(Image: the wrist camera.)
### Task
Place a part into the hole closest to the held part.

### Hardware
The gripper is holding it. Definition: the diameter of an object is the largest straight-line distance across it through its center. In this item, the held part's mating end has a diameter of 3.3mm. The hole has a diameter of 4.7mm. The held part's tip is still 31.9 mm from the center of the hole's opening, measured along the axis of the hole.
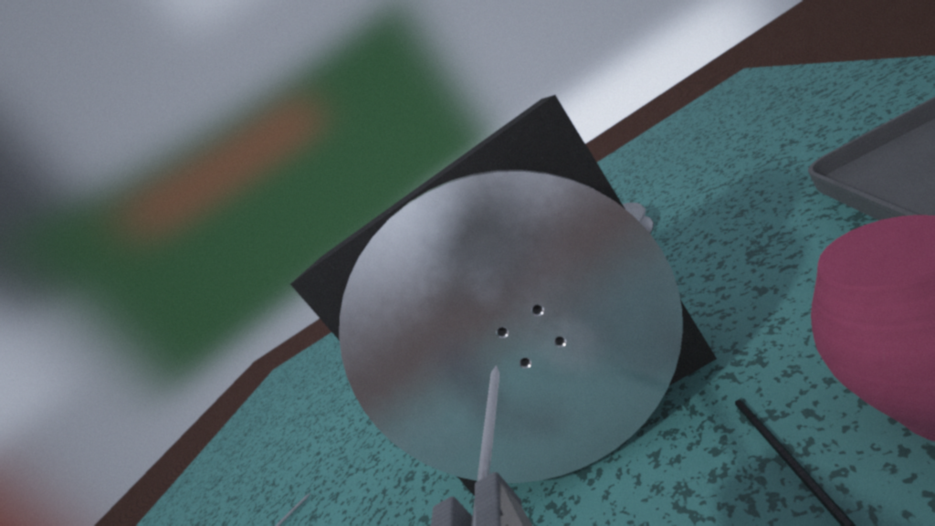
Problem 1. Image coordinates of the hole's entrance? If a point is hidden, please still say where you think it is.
(502, 332)

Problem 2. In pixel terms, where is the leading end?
(496, 366)

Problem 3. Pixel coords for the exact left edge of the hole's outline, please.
(497, 332)

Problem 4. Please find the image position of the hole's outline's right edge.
(507, 331)

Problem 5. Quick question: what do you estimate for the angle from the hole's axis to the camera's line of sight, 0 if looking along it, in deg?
26 deg

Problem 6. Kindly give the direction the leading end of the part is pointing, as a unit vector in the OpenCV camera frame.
[0.10, -0.36, 0.93]

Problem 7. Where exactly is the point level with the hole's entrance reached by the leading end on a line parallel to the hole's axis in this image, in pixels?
(493, 329)

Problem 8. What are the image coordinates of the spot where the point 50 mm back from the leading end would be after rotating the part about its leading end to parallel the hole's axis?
(502, 457)

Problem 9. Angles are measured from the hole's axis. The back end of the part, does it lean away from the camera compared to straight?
Yes

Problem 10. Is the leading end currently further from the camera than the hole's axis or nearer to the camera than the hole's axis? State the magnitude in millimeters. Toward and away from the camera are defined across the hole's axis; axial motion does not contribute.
Nearer, 1.6 mm

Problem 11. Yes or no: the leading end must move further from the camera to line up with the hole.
Yes

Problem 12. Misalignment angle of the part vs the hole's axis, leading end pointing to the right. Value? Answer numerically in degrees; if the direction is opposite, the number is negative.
6

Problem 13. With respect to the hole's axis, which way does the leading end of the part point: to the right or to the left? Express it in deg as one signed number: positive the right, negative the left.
6
